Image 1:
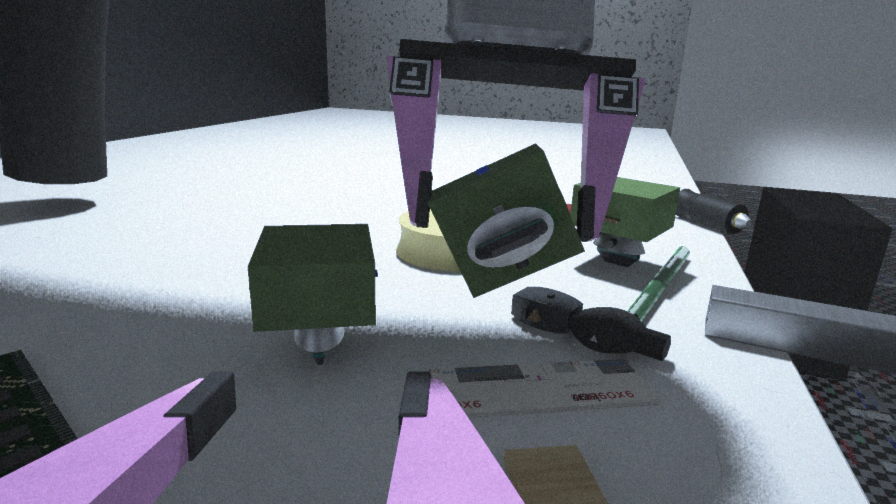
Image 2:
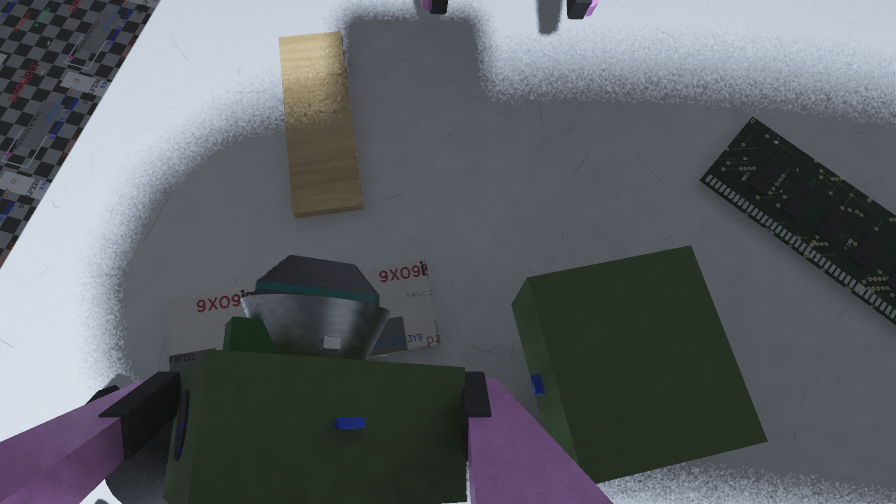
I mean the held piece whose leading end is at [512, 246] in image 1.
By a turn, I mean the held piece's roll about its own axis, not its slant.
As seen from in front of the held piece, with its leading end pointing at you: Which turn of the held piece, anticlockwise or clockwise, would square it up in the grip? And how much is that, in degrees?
clockwise, 30 deg
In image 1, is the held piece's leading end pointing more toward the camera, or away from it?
toward
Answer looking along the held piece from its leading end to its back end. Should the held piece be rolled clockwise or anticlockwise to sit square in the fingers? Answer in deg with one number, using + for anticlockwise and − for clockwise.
-30
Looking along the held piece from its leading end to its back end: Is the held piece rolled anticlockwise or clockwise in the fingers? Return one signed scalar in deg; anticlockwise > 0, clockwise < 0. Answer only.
+30
